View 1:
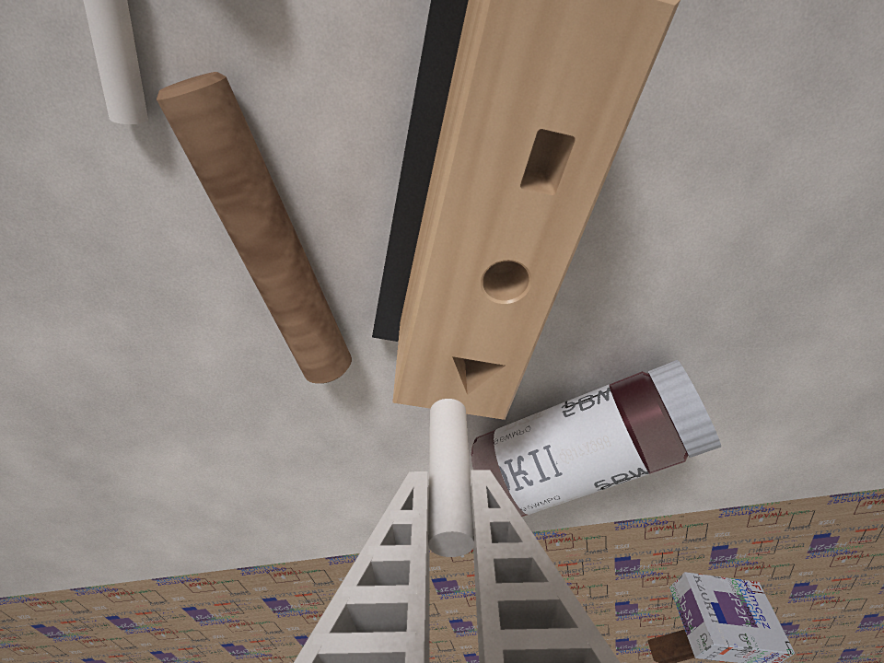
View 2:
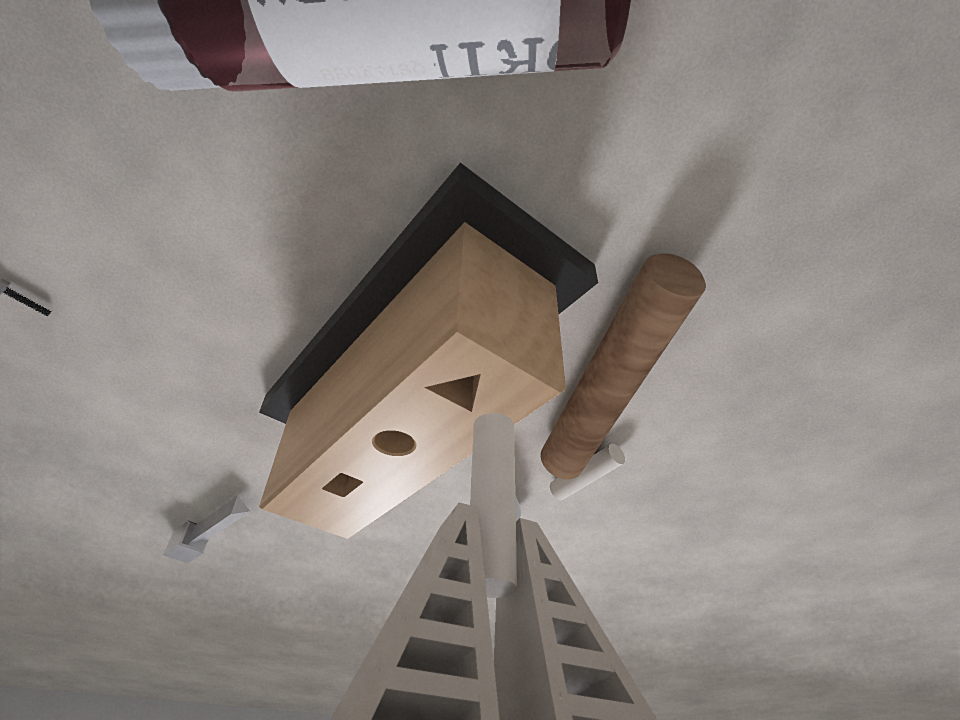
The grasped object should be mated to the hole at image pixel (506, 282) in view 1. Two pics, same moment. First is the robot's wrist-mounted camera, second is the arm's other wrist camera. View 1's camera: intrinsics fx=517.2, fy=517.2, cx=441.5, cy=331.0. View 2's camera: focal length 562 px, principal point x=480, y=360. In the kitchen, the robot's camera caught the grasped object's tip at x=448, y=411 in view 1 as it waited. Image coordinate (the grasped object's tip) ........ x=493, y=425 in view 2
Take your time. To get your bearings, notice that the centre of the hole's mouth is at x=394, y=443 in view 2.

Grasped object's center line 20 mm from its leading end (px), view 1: x=449, y=470
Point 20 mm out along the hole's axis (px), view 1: x=515, y=329
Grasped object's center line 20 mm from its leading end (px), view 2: x=492, y=498
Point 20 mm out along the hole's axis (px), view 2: x=384, y=506
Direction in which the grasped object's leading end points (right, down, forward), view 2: [0.03, -0.73, 0.69]
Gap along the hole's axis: 11.0 mm
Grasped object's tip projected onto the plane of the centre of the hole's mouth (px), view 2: x=494, y=391
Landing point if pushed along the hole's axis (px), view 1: x=447, y=384
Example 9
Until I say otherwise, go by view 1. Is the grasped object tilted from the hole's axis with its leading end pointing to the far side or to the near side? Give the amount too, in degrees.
0 degrees
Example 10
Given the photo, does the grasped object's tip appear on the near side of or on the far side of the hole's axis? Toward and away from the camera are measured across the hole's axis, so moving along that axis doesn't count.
Far side
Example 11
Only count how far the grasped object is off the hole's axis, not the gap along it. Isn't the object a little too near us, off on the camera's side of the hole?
No
